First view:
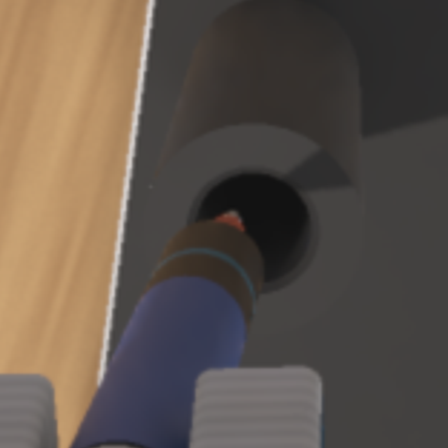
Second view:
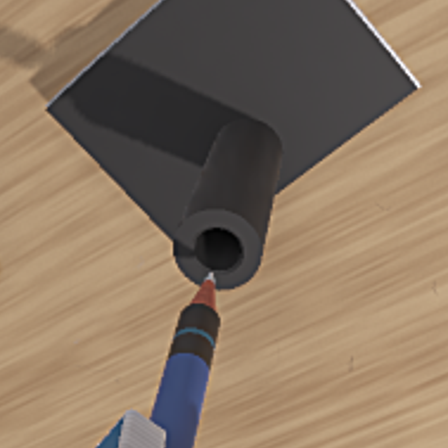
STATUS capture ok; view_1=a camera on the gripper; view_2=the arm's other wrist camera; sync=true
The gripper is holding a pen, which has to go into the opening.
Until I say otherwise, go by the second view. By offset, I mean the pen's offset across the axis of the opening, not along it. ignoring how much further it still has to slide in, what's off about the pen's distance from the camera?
it's too far
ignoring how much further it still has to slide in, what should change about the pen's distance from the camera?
make it closer
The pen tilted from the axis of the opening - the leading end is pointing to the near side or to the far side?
near side
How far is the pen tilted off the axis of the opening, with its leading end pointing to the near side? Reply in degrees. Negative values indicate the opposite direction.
3
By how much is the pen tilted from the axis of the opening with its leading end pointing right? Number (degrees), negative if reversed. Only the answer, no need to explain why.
-1
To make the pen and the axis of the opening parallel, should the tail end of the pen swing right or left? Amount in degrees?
1° left
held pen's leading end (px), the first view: (232, 216)
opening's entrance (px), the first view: (253, 230)
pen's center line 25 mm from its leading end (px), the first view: (206, 285)
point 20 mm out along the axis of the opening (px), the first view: (244, 292)
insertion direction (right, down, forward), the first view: [0.05, -0.20, 0.98]
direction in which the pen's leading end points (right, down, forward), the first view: [0.09, -0.17, 0.98]
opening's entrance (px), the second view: (217, 251)
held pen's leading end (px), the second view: (211, 273)
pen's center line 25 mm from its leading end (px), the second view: (196, 333)
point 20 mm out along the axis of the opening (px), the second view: (204, 290)
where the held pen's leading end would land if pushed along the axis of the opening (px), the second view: (214, 263)
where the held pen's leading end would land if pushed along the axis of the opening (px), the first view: (235, 201)
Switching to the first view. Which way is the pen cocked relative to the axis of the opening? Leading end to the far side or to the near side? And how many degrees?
2° to the far side
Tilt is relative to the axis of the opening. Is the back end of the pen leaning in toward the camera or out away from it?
toward
